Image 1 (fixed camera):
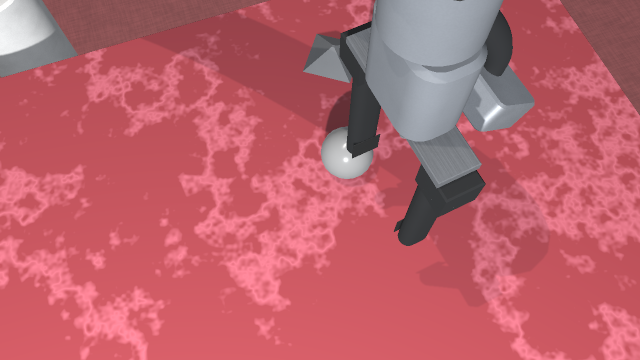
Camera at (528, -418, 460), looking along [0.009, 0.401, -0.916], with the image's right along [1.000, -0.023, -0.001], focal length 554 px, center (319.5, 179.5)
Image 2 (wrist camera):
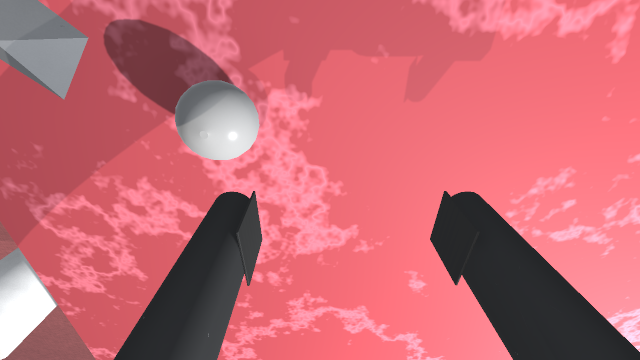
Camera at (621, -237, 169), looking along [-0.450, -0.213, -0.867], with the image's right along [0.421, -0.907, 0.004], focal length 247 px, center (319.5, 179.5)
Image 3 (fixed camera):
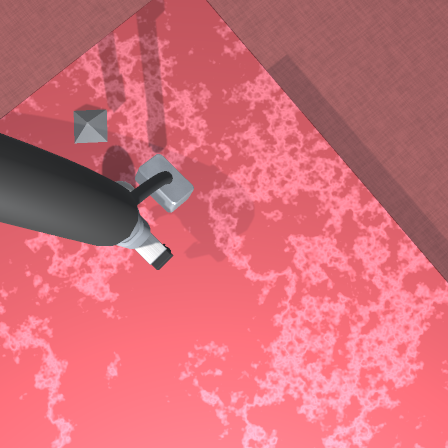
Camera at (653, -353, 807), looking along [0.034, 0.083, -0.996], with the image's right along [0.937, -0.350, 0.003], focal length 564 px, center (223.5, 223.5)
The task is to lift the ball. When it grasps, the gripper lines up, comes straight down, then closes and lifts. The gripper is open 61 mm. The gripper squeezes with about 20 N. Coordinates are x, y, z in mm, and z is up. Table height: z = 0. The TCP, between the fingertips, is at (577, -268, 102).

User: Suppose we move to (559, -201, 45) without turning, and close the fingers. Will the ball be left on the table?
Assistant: Yes
